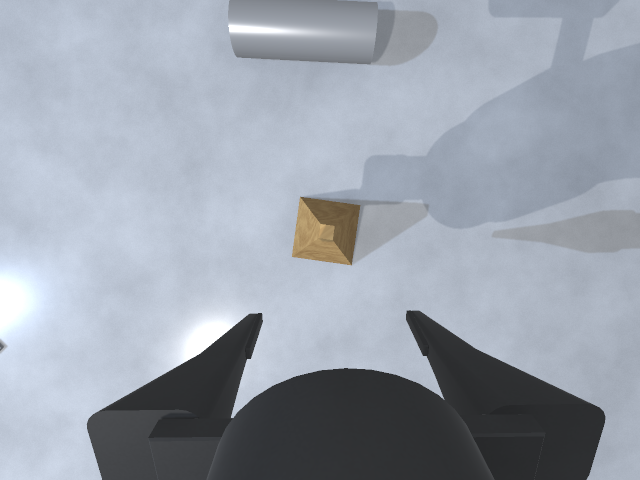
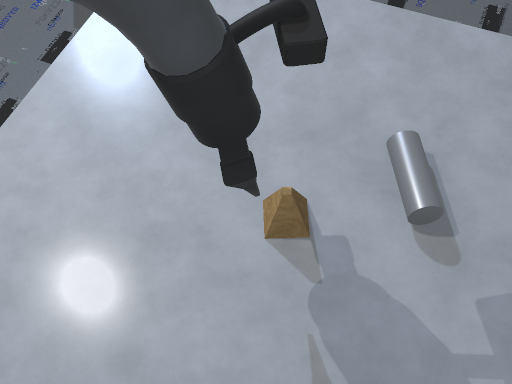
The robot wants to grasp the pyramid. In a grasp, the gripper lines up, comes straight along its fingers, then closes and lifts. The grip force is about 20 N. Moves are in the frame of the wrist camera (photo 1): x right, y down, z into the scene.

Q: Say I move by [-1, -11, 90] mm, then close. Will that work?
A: No.

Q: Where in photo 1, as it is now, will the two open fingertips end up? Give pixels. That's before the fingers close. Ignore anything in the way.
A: [283, 272] and [370, 270]

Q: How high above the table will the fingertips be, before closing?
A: 25 mm

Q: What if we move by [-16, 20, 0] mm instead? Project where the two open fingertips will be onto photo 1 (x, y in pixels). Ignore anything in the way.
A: [227, 362] and [370, 360]

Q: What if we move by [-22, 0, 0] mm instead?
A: [213, 317] and [356, 314]

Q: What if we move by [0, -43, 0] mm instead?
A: [262, 219] and [405, 216]

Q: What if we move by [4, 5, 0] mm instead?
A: [272, 328] and [415, 326]

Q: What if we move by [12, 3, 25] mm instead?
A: [294, 311] and [416, 309]

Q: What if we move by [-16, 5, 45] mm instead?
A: [249, 306] and [358, 304]
